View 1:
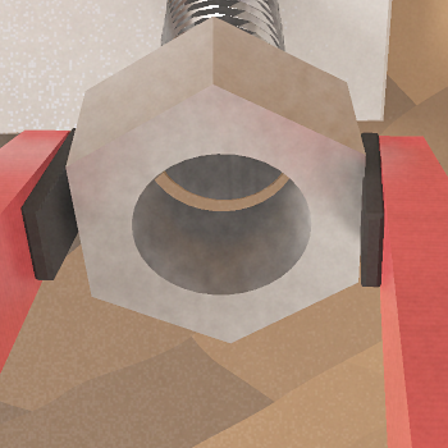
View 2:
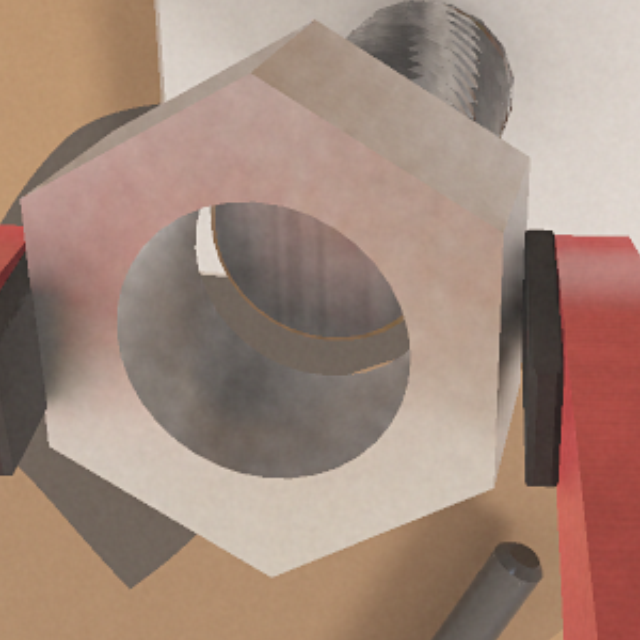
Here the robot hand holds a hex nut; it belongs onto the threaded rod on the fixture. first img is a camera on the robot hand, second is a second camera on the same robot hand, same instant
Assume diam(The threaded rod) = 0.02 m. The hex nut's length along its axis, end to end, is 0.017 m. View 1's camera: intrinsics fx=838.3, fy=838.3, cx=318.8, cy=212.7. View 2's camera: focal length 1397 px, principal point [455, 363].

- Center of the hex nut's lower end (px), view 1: [222, 148]
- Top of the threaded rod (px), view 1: [224, 144]
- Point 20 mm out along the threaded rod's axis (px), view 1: [225, 238]
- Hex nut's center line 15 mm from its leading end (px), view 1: [222, 218]
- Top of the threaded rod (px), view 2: [325, 233]
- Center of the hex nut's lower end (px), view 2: [321, 257]
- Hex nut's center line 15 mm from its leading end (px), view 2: [269, 334]
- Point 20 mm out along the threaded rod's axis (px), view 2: [255, 333]
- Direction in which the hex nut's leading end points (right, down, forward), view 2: [0.15, -0.42, 0.90]
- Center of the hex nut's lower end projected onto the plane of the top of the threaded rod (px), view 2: [329, 246]
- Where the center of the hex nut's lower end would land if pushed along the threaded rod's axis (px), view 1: [221, 138]
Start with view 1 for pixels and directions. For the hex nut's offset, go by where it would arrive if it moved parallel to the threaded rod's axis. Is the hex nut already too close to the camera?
Yes
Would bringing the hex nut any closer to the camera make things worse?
Yes
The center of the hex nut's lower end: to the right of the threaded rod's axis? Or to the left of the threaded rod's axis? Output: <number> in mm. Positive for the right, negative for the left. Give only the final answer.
-0.3
